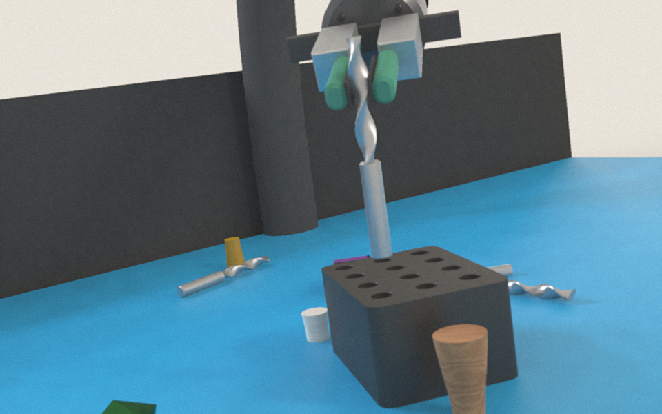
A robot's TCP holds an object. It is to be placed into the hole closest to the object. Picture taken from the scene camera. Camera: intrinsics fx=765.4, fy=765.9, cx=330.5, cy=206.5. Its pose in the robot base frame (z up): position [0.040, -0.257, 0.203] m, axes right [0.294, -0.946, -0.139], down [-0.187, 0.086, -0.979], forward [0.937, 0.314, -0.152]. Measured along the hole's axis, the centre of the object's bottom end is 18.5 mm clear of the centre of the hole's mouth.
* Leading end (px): (382, 257)
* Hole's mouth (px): (381, 295)
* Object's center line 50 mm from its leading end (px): (369, 161)
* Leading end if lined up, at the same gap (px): (376, 260)
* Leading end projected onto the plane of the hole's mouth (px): (387, 292)

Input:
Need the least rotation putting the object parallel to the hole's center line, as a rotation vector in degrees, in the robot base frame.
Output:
[0, 0, 0]

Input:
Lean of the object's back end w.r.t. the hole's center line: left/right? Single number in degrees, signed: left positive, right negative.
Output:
0

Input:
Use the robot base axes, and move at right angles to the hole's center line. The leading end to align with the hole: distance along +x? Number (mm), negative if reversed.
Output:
-4.4

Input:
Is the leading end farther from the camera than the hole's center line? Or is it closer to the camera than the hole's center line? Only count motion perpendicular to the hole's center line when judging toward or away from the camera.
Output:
Farther

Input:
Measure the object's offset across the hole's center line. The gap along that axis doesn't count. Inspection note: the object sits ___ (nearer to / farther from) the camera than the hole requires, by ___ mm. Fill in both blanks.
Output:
Farther from, 3.7 mm

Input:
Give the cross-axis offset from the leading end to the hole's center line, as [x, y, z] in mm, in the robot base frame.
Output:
[-4.4, 1.9, 0.0]
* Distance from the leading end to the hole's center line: 4.8 mm
